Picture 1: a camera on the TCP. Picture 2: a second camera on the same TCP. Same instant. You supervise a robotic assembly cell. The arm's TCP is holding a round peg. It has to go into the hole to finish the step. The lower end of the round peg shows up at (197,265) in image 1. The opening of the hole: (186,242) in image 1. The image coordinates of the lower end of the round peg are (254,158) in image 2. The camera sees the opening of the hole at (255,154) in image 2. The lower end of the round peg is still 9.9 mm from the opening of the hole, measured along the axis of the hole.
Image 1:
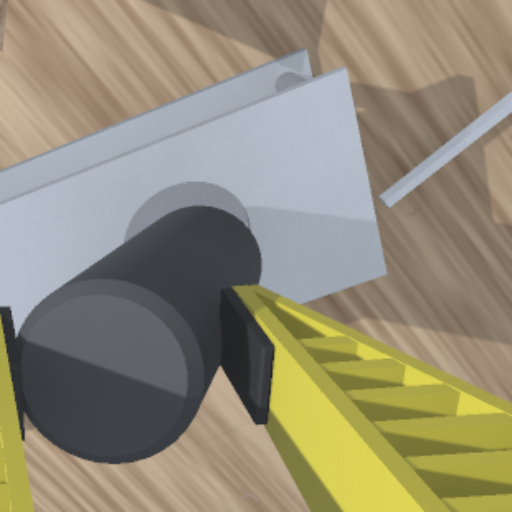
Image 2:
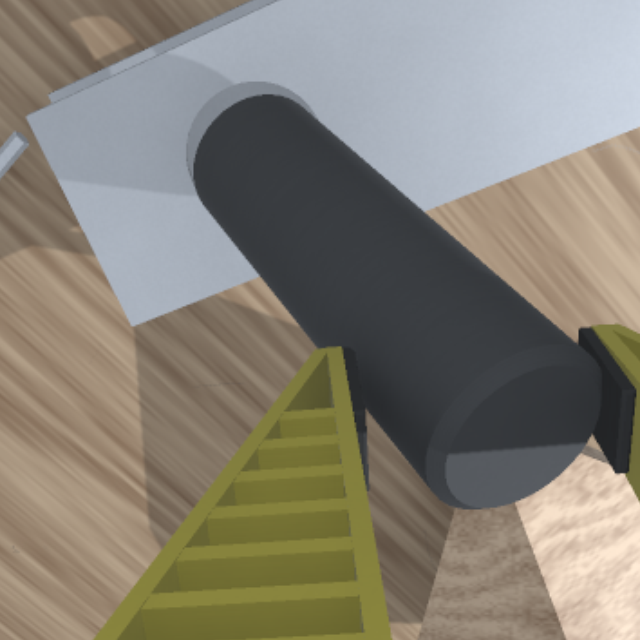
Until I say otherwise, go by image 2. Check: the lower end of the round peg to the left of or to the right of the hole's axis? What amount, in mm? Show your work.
Leading end at (254,158), hole at (255,154)
Gap along the axis ≈ 9.9 mm
Pushed straight in, it lands at (254,146)
Its miss has a component of 0.9 px to the left
Scale that way ≈ 5.15 px/mm
Offset = 0.9 / 5.15 = 0.2 mm
Answer: Left, 0.2 mm
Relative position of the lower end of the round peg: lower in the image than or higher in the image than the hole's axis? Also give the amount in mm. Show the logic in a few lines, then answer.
Leading end at (254,158), hole at (255,154)
Gap along the axis ≈ 9.9 mm
Pushed straight in, it lands at (254,146)
Its miss has a component of 7.7 px toward the top of the picture
Scale that way ≈ 5.21 px/mm
Offset = 7.7 / 5.21 = 1.5 mm
Answer: Higher, 1.5 mm
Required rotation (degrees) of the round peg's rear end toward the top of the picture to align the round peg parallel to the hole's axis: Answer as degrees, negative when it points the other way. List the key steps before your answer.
Leading end at (254,158)
50 mm back along its center line: (381,292)
If it were straight, that would be at (249,245)
The difference has a component of 56.4 px toward the bottom of the picture
At about 6.59 px/mm, that's 56.4 / 6.59 = 8.6 mm
Its rear end leans asin(8.6 / 50) = 10° that way, so its leading end points toward the top of the picture
Answer: 10
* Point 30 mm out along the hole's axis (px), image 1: (224,297)
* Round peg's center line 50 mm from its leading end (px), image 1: (153,316)
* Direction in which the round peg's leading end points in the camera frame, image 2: [-0.36, -0.59, 0.73]
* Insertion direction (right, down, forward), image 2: [0.04, -0.48, 0.88]
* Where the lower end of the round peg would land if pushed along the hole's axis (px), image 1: (186,248)
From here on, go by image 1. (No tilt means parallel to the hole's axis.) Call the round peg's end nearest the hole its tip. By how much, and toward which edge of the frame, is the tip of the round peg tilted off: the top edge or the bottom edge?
10° toward the bottom edge
